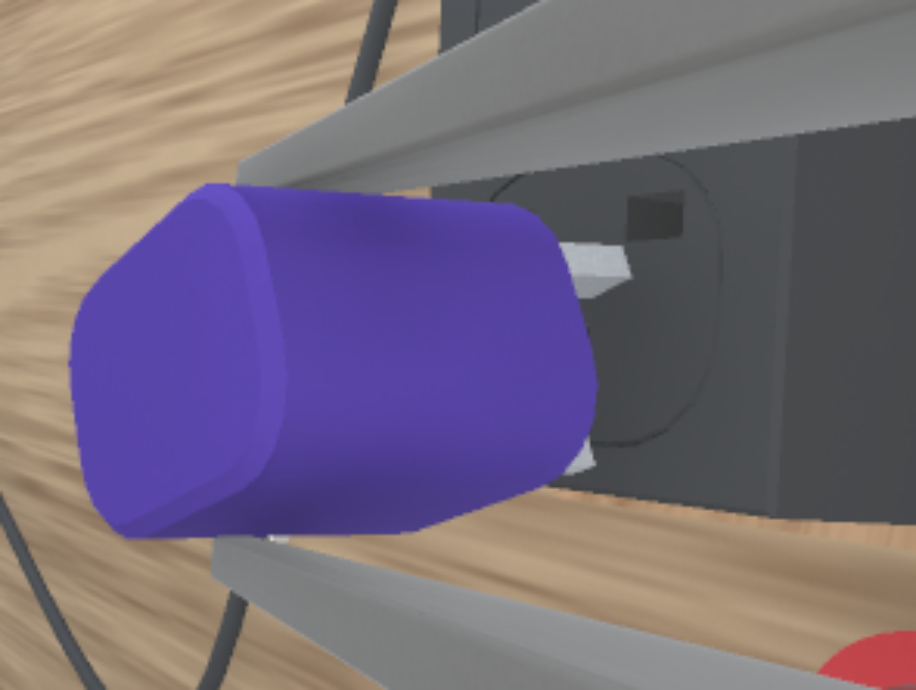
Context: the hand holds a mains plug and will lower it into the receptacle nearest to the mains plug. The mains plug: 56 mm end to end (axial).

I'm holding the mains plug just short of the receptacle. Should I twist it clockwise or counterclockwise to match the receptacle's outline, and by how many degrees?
Clockwise, 20.8 degrees.

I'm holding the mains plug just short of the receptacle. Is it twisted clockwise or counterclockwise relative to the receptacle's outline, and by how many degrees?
Counterclockwise, 20.8 degrees.

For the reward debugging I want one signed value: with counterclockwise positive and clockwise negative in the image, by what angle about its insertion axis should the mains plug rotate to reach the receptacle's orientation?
-20.8°

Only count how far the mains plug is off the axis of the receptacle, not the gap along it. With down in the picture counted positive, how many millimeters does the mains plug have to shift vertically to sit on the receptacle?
-9.7 mm

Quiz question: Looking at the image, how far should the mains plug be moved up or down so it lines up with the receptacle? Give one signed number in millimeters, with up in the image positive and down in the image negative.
+9.7 mm

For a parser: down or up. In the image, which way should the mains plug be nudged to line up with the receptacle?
up

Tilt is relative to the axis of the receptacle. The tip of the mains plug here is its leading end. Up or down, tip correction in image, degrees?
Down 2.7°

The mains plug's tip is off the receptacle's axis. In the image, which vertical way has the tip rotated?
Up
